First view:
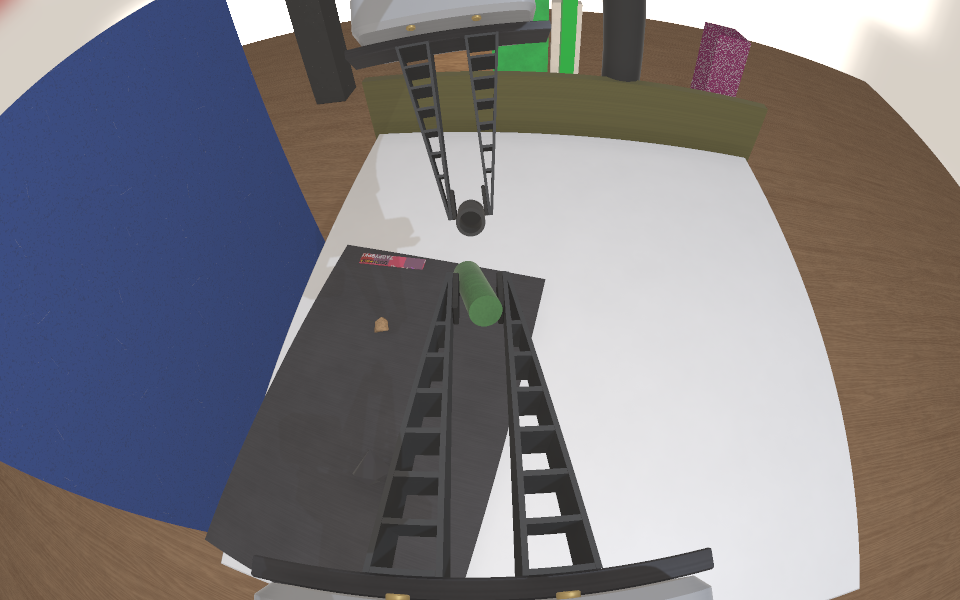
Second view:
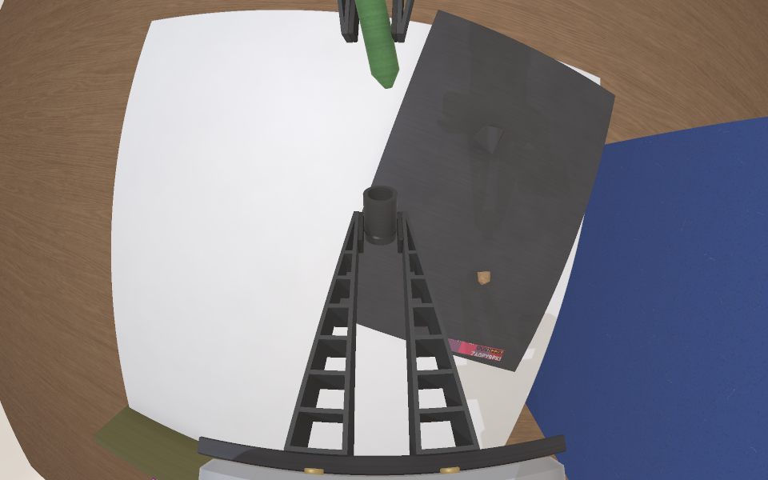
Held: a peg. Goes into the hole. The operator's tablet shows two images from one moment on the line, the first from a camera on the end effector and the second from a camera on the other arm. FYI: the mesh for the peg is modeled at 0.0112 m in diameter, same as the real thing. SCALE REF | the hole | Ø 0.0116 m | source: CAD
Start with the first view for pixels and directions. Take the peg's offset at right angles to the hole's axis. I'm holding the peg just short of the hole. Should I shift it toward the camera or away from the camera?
I should shift it toward the camera.

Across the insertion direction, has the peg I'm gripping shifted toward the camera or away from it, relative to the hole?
It has shifted away from the camera.

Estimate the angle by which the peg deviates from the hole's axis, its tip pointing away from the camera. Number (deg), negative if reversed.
+1
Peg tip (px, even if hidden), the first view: x=464, y=268
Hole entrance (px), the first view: x=470, y=222
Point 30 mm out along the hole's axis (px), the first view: x=469, y=239
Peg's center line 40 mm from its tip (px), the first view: x=485, y=310
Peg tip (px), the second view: x=388, y=87
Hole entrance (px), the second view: x=380, y=193
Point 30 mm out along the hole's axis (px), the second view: x=380, y=127
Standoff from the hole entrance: 44 mm
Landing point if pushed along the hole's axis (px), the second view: x=387, y=184
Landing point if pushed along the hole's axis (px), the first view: x=466, y=238
